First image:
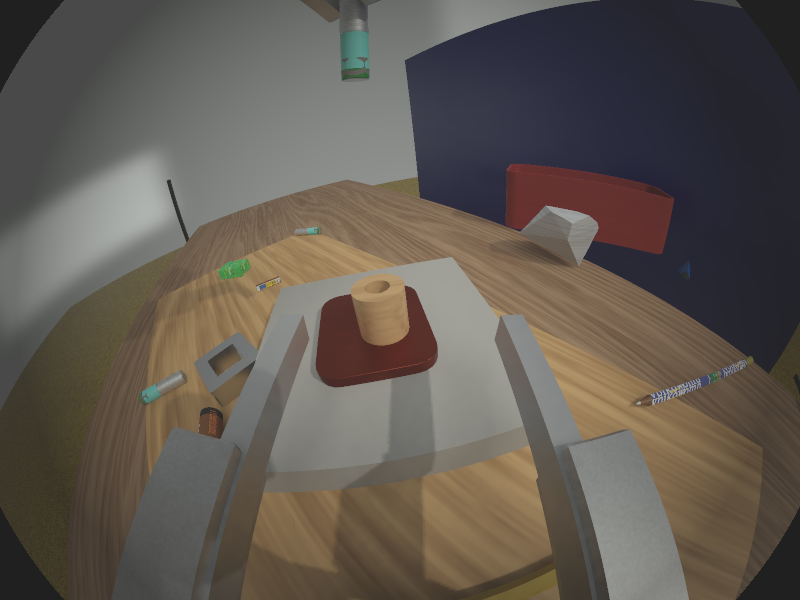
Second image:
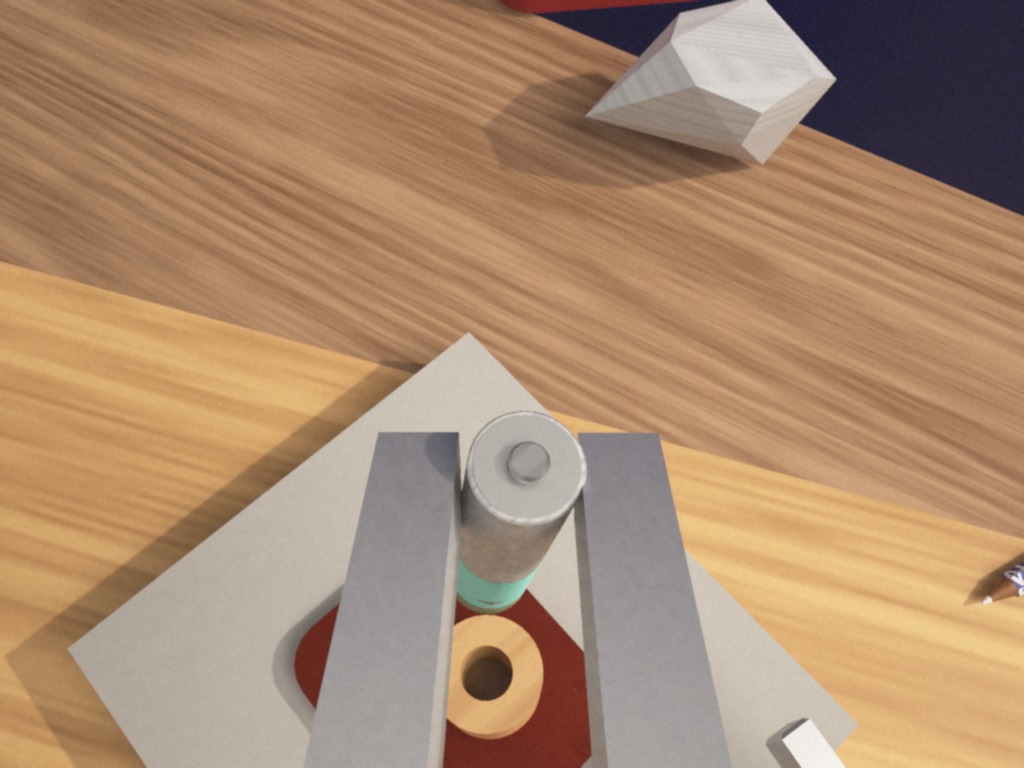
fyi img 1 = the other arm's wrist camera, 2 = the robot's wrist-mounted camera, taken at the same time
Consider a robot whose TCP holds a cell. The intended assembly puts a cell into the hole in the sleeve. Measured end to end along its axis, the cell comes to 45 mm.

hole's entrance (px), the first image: [377, 286]
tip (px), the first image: [355, 80]
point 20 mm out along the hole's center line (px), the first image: [370, 247]
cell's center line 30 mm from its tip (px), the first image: [353, 12]
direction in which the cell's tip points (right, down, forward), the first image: [0.02, 0.80, 0.60]
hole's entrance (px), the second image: [486, 672]
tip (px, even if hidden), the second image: [487, 573]
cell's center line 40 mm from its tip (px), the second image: [522, 479]
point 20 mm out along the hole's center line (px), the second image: [483, 661]
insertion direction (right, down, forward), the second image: [0.01, 0.41, 0.91]
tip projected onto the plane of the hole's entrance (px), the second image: [500, 659]
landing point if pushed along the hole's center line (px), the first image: [385, 285]
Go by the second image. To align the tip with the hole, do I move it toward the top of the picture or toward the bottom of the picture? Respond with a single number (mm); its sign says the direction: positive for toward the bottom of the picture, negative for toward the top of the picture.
3
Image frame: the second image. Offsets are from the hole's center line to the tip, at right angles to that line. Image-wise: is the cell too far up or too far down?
Too far up
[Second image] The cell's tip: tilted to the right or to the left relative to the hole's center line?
left
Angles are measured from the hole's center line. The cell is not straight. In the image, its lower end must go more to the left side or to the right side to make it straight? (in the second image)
right
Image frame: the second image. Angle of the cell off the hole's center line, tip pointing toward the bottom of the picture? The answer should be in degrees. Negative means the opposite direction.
0
